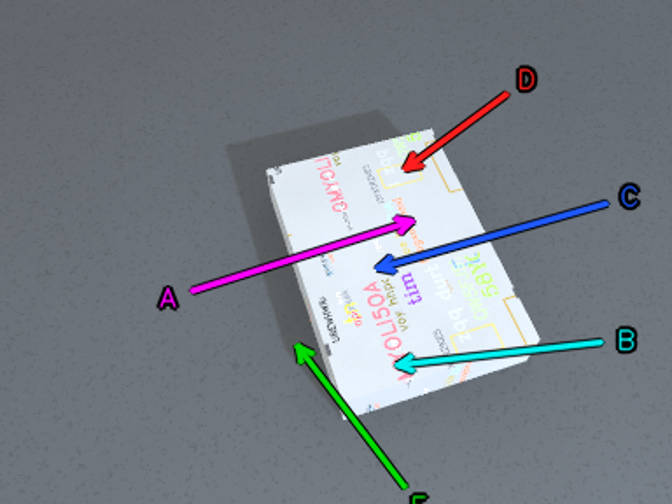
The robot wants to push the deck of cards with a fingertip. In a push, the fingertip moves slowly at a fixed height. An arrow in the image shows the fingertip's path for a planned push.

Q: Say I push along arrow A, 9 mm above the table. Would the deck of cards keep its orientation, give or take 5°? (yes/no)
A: no
